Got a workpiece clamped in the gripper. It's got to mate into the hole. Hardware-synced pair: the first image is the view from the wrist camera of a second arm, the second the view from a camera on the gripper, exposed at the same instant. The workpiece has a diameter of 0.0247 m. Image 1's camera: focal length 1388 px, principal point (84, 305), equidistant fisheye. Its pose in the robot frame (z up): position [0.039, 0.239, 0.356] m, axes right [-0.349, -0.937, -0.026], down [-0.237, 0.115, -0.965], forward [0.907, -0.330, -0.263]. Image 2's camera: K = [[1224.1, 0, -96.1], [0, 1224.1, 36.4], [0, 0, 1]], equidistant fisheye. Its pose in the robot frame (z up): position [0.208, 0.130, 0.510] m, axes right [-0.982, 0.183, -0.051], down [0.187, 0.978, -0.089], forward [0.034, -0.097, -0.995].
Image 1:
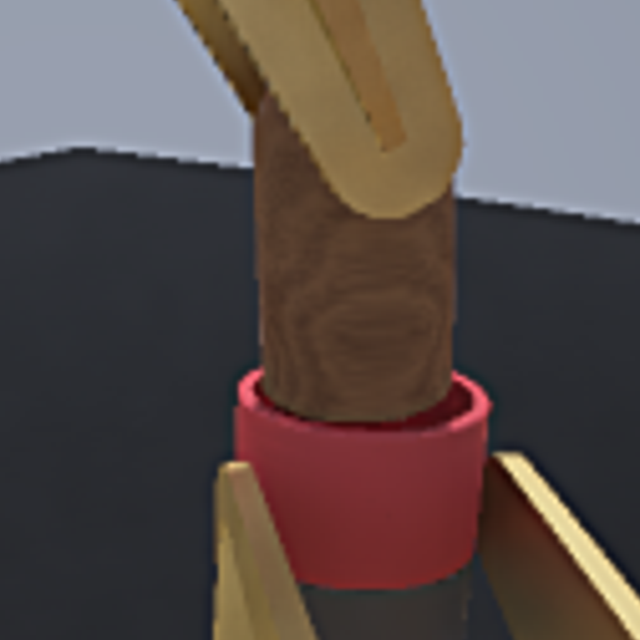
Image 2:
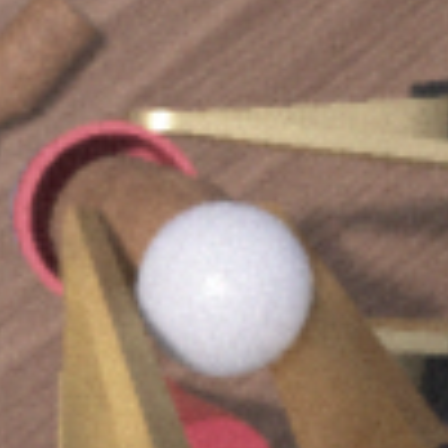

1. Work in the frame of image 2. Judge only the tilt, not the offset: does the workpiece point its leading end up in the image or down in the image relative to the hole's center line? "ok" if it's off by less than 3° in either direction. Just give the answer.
up
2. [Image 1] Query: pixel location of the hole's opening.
(364, 391)
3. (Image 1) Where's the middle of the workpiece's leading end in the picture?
(356, 382)
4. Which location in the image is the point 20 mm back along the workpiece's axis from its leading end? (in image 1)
(355, 236)
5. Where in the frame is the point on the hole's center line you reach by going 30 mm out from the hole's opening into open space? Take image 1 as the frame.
(376, 164)
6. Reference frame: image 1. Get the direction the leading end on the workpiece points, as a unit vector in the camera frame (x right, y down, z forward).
[0.08, 0.93, 0.37]
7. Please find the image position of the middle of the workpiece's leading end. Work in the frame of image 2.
(121, 226)
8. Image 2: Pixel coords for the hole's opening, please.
(113, 216)
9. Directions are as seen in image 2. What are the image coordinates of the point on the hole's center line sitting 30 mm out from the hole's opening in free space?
(137, 222)
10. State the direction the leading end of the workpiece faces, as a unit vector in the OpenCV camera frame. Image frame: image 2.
[-0.05, 0.01, 1.00]
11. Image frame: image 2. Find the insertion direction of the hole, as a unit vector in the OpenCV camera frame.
[0.05, 0.12, 0.99]
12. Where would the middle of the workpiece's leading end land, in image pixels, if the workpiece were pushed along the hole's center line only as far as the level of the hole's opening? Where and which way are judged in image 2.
(120, 225)
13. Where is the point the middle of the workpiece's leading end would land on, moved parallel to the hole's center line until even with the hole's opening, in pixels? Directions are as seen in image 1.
(355, 395)
